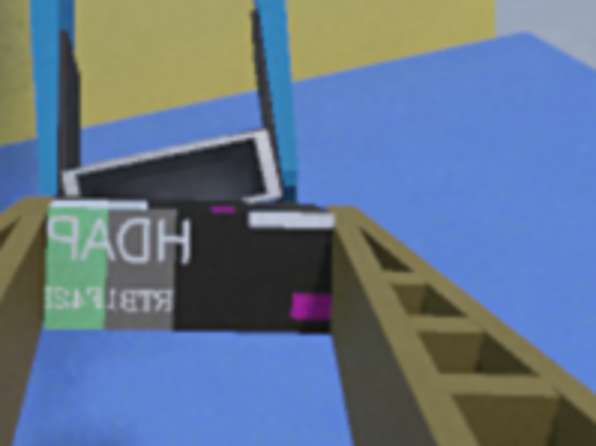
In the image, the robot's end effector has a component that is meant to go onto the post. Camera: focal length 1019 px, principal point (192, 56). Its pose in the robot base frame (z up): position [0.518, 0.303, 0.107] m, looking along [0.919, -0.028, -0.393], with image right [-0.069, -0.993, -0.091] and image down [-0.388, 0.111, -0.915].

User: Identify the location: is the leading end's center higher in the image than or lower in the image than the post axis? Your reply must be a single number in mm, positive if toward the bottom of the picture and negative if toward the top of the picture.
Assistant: 8.5
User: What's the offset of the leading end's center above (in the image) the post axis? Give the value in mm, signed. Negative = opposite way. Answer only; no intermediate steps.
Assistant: -8.5
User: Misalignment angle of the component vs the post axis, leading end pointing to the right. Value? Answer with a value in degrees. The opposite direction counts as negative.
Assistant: -2.0
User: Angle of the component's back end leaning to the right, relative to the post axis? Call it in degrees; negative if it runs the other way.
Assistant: 2.0
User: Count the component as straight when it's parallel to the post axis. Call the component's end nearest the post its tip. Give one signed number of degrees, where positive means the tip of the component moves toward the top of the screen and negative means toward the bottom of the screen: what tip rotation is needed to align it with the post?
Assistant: -8.2
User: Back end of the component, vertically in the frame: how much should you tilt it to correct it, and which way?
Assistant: 8.2°, up
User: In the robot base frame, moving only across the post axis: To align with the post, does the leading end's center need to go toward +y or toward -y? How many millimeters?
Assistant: 0.8 mm +y
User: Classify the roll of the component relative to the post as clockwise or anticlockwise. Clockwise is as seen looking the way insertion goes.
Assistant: clockwise
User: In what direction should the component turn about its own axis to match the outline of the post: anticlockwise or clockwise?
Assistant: anticlockwise
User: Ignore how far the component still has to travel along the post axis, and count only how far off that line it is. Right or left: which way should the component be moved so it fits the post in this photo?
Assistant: left
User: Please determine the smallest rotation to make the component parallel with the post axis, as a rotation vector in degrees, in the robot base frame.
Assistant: [-1, 8, -1]
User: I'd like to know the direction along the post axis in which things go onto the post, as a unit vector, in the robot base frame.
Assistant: [0.82, 0.00, -0.57]
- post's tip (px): (171, 184)
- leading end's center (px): (185, 252)
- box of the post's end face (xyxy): [61, 129, 281, 239]
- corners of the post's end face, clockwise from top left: (61, 172), (266, 129), (281, 195), (74, 239)
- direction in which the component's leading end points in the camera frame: [-0.04, 0.06, 1.00]
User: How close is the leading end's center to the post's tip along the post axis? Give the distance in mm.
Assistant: Can't tell exactly when looking along the axis: about 0 to 10 mm. A look from the side would help.
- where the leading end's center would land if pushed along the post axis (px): (185, 252)
